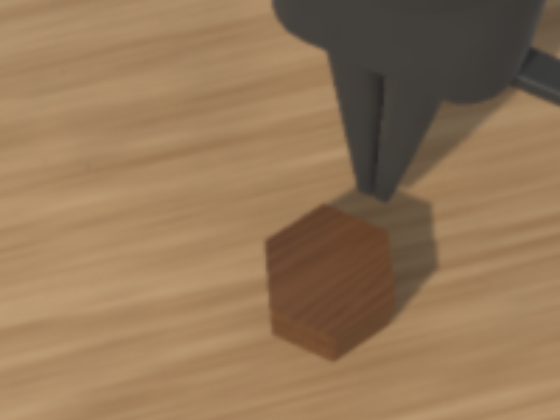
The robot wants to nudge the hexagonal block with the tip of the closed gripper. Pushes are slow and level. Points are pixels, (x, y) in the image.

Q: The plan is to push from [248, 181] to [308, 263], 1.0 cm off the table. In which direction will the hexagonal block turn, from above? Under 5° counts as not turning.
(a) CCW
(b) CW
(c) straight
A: c

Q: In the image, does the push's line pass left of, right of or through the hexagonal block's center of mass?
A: Through it
